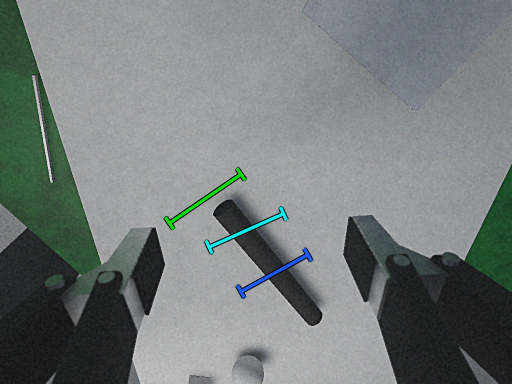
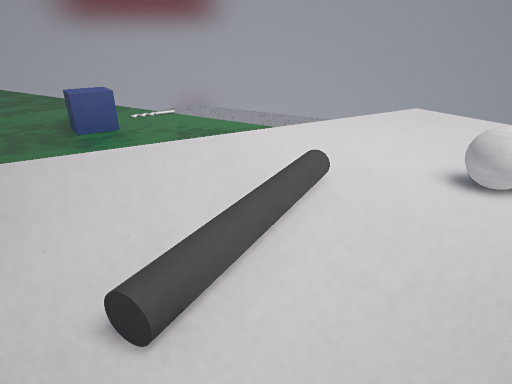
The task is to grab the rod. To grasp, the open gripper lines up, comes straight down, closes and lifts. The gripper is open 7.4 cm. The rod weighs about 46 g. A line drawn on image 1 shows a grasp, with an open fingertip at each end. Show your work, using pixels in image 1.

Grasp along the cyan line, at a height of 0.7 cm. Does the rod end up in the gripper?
Open fingertips: (209, 247) and (283, 213)
Way in: clear.
The fingers overlap it by 1.3 cm from their tips.
Width at the pads: 2.0 cm
Once gripped, the pads press on it head-on.
Weight: about 46 g
Center of mass: (274, 269), 5.1 cm horizontally from the middle of where it's gripped
The pads can hold that.
Answer: Yes
